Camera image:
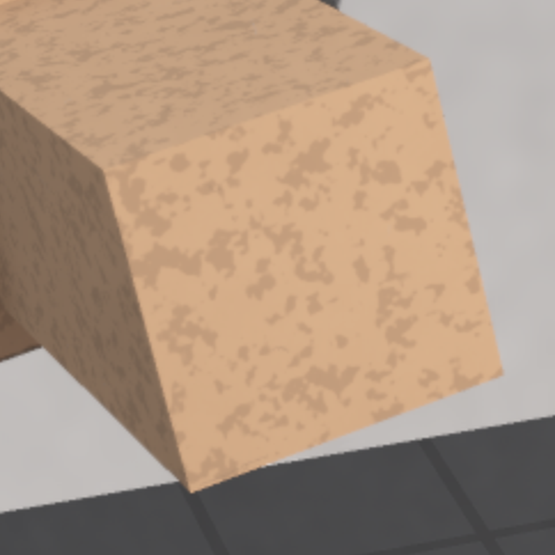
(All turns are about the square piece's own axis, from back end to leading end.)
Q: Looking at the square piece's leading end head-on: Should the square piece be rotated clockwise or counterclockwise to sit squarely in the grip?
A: Clockwise

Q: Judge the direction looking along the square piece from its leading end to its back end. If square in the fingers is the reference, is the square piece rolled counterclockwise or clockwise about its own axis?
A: Counterclockwise
